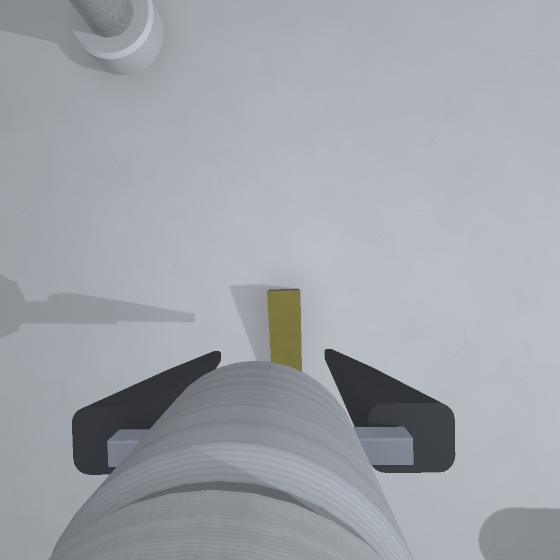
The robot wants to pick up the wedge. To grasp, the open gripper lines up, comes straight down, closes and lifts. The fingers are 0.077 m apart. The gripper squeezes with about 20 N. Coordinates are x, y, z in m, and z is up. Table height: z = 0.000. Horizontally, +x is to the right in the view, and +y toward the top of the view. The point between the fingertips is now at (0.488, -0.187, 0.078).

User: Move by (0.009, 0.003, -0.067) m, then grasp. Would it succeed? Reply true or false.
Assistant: true

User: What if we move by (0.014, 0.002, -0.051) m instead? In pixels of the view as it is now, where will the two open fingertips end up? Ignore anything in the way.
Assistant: (251, 334) and (328, 332)

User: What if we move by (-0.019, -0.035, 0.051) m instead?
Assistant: (152, 465) and (305, 464)
